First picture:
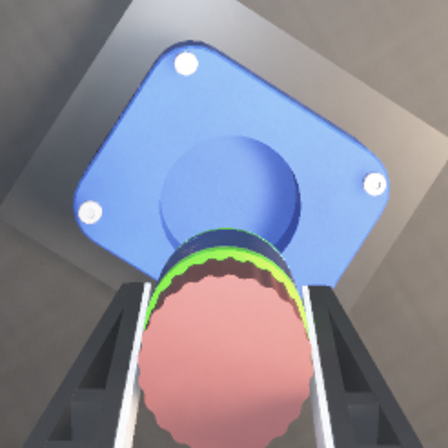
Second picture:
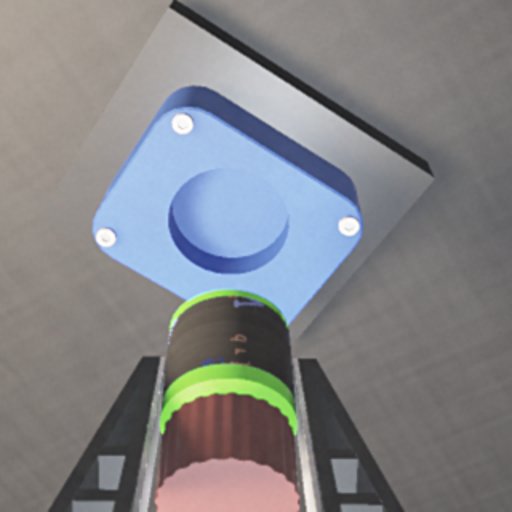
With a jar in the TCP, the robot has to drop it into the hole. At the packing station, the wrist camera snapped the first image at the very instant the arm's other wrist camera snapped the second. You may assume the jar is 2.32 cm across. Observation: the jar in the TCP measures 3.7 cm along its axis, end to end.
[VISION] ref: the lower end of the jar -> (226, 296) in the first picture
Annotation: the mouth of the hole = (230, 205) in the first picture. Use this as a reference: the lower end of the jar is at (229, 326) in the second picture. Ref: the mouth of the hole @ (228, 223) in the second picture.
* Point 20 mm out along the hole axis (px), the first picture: (236, 232)
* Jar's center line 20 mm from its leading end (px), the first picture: (225, 328)
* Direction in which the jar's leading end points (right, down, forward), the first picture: [0.00, 0.10, 1.00]
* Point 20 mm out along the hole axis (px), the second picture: (222, 266)
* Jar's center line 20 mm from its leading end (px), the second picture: (228, 411)
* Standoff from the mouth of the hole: 45.8 mm
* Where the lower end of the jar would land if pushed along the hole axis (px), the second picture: (240, 213)
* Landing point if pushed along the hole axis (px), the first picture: (215, 219)
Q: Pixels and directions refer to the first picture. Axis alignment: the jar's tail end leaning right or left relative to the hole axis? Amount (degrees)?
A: 1.7 degrees left
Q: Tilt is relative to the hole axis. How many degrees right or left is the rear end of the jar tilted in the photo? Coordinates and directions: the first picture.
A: 1.7° left.
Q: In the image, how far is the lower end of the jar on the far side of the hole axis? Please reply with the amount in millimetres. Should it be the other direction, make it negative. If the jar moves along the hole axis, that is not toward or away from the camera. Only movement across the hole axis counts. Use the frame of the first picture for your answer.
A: 2.5
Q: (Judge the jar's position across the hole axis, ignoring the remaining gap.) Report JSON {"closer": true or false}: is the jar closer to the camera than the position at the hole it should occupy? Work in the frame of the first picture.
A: {"closer": false}
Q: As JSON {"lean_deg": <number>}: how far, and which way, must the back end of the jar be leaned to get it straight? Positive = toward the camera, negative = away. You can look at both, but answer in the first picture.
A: {"lean_deg": -8.2}
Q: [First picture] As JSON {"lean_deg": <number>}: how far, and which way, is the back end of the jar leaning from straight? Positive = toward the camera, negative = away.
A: {"lean_deg": 8.2}
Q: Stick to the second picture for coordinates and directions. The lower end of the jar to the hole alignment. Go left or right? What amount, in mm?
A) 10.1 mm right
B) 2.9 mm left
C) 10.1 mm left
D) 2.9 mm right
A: B
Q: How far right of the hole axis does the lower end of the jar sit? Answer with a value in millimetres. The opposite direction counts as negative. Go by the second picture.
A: 2.9
